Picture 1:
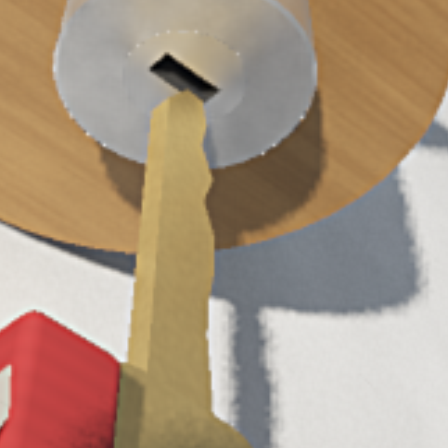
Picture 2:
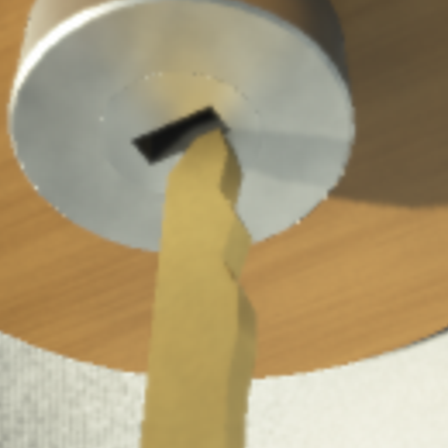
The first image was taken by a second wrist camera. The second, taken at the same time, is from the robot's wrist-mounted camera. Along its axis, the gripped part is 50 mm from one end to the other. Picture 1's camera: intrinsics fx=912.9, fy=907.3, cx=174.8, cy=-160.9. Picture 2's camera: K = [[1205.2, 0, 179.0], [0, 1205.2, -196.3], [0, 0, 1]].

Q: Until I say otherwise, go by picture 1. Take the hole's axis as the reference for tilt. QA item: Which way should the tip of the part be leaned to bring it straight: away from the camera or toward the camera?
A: The tip should be leaned 2° toward the camera.
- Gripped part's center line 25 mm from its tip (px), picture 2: (199, 440)
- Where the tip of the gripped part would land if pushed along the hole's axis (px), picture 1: (186, 100)
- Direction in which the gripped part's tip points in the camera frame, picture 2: [0.07, -0.46, 0.88]
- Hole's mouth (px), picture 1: (184, 79)
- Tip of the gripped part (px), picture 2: (216, 144)
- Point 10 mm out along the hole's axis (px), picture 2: (175, 236)
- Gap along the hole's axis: 0.2 mm
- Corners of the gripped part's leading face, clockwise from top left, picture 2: (196, 137), (219, 128), (235, 150), (212, 159)
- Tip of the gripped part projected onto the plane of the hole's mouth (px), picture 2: (216, 142)
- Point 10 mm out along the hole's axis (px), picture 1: (179, 154)
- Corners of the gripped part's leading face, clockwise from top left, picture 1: (170, 103), (187, 89), (202, 100), (185, 113)
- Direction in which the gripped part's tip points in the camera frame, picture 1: [0.05, -0.44, 0.90]
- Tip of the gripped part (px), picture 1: (186, 101)
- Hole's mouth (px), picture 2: (180, 135)
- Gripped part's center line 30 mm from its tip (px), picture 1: (171, 381)

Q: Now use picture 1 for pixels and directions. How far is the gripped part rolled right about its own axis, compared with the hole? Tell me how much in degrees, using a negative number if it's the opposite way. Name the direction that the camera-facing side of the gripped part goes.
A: 1
